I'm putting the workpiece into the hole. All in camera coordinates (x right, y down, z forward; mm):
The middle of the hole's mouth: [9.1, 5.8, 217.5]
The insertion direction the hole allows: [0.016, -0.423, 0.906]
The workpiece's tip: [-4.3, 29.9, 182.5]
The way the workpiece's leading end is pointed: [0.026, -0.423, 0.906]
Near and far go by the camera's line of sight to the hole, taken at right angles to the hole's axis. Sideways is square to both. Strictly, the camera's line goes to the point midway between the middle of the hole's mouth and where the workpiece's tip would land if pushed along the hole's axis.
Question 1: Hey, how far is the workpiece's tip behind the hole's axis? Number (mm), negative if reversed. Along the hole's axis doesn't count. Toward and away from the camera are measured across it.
7

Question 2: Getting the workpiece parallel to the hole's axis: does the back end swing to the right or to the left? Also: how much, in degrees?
right, 1°

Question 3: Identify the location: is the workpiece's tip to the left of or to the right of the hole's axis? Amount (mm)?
left, 13 mm
